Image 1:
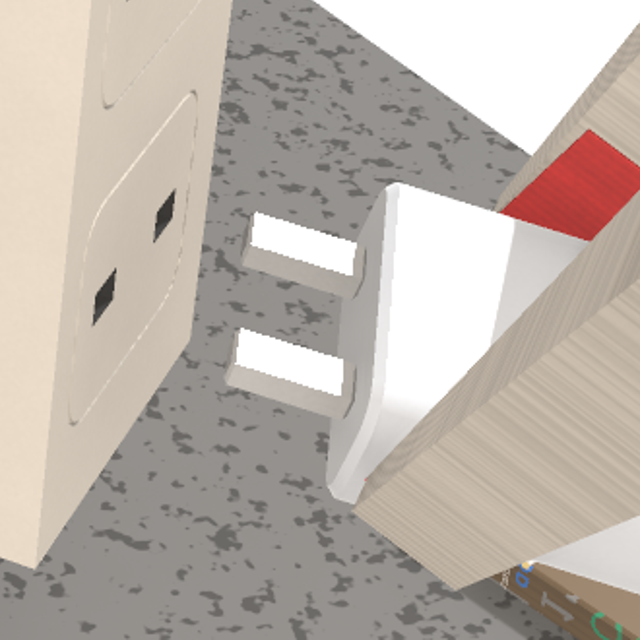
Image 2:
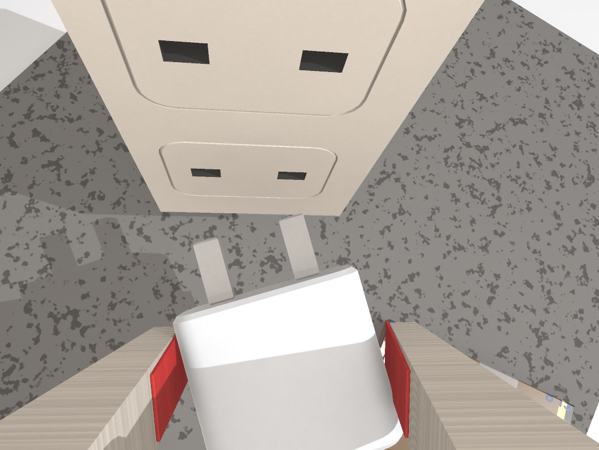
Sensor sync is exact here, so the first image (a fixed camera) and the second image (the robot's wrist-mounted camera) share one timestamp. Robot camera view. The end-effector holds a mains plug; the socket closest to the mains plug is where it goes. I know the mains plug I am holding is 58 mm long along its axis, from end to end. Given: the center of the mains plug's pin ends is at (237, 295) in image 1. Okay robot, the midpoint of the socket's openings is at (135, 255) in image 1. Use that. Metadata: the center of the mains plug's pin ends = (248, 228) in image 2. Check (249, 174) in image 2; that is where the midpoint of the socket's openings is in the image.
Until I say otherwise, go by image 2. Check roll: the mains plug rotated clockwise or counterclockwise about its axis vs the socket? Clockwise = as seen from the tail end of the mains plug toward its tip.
Counterclockwise
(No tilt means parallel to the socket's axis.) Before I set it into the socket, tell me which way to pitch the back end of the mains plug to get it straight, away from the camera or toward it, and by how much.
Toward the camera by 13°
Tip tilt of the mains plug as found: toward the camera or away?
As found, the tip is tilted 13° toward the camera.
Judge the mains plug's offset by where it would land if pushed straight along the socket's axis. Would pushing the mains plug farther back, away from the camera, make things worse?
Yes
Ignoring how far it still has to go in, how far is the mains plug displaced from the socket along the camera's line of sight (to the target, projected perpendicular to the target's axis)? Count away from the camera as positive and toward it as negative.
+1 mm
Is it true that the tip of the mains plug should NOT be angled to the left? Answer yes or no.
yes
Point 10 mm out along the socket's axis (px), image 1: (208, 277)
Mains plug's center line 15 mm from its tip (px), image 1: (350, 330)
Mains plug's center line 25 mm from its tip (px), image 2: (275, 324)
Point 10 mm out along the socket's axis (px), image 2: (248, 211)
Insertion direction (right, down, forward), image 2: [-0.02, -0.96, 0.29]
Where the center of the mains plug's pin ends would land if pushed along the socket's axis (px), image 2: (249, 176)
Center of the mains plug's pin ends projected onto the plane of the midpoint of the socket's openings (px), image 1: (134, 264)
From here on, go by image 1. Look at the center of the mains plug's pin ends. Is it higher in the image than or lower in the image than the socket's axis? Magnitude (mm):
1 mm lower
